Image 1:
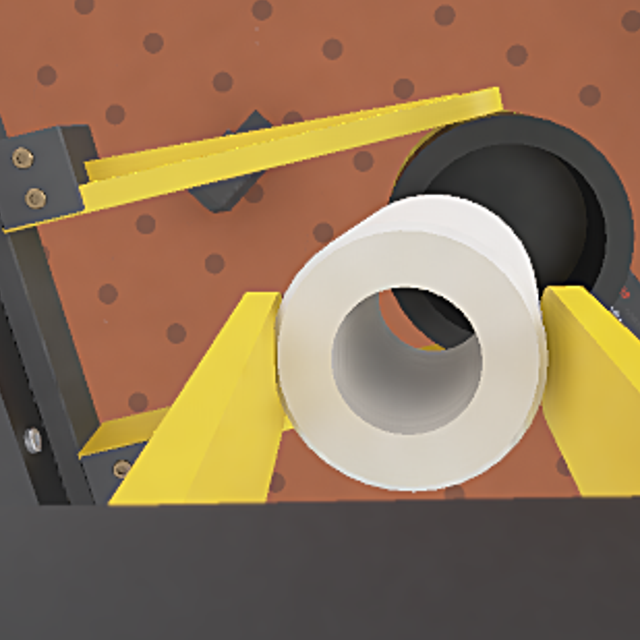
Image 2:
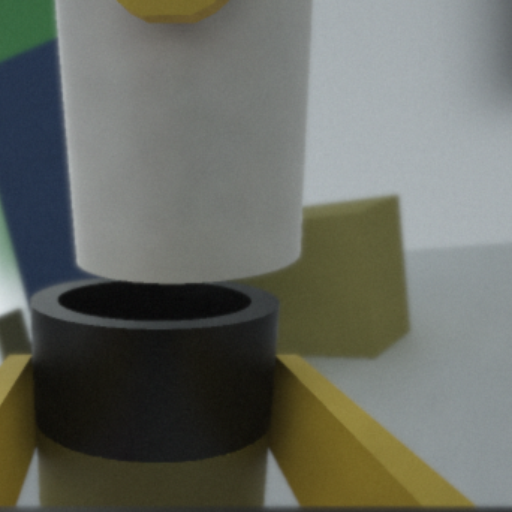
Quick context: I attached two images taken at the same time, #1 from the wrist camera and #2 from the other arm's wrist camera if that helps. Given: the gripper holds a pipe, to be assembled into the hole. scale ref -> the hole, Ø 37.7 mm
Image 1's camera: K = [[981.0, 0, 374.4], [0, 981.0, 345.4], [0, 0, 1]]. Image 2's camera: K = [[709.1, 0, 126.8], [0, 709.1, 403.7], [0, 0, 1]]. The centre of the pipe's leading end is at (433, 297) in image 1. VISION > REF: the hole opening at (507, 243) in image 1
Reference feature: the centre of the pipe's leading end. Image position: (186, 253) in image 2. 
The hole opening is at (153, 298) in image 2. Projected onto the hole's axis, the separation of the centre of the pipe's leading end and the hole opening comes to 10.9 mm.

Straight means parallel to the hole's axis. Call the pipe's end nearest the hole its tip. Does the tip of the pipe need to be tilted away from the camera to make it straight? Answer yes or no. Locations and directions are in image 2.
no
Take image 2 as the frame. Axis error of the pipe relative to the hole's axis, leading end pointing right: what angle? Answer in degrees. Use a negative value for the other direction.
+2.7
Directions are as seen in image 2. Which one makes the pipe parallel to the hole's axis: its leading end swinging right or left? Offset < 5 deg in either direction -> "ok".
ok
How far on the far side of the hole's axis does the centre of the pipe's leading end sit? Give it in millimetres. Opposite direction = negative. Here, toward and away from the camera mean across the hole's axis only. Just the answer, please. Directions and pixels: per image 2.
-15.4
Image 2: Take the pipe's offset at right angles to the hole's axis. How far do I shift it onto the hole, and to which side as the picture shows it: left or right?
5.8 mm to the left
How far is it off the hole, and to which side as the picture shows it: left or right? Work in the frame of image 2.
5.8 mm to the right
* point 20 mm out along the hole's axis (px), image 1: (517, 261)
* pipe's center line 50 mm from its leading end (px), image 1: (406, 360)
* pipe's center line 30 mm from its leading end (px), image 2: (183, 56)
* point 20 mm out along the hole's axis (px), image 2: (155, 191)
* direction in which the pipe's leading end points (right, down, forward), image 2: [0.05, 0.91, 0.42]
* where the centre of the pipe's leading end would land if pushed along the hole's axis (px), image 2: (184, 317)
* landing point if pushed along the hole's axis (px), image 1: (432, 285)
